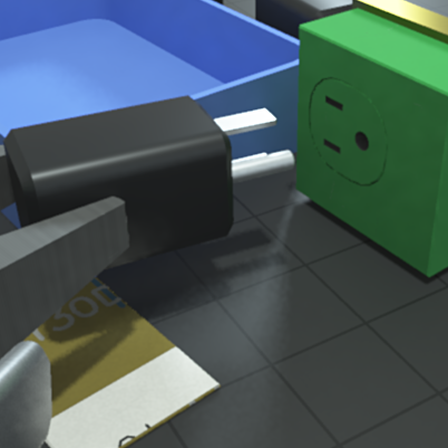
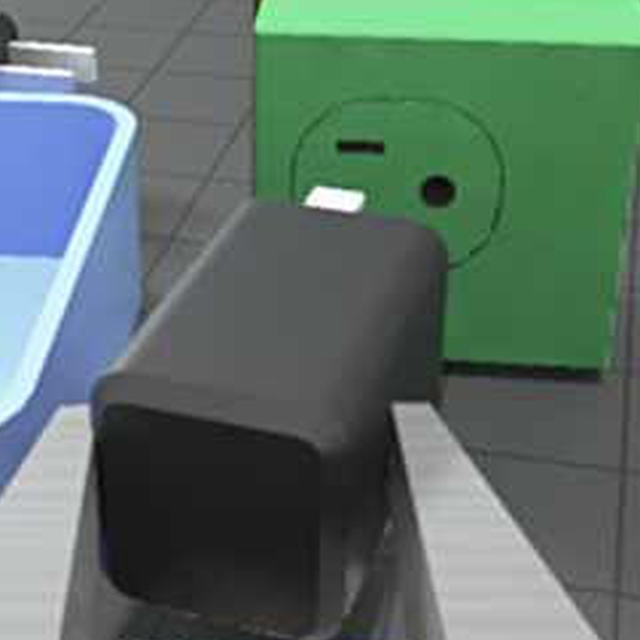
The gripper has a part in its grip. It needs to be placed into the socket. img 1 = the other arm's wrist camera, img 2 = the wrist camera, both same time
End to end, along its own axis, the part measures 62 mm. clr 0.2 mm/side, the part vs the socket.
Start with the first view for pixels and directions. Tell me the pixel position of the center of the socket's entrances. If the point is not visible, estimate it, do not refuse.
(346, 132)
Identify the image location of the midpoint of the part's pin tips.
(280, 148)
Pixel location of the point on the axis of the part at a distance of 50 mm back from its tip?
(77, 195)
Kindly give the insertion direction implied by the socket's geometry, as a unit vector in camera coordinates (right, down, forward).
[0.76, -0.34, 0.55]
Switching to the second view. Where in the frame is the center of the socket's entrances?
(395, 190)
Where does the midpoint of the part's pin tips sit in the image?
(377, 245)
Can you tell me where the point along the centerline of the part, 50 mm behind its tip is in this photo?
(251, 454)
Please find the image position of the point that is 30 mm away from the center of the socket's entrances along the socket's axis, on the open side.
(389, 292)
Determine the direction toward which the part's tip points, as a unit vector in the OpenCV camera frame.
[0.35, -0.48, 0.80]
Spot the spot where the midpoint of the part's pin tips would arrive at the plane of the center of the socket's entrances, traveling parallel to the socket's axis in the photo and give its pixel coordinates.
(382, 179)
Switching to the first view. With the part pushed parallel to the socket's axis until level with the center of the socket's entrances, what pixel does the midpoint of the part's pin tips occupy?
(341, 124)
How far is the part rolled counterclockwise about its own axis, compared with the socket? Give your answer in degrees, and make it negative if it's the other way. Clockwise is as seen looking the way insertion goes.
0
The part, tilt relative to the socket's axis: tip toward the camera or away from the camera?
Toward
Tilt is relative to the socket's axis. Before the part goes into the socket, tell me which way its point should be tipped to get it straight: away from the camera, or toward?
Away
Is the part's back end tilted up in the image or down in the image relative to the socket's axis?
Up
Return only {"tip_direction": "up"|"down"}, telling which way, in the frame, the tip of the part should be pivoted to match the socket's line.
{"tip_direction": "up"}
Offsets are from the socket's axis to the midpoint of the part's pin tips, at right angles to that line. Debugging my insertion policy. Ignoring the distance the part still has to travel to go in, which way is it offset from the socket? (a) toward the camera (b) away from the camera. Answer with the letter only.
b
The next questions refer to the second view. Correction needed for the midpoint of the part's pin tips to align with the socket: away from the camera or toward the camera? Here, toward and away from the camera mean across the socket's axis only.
Away
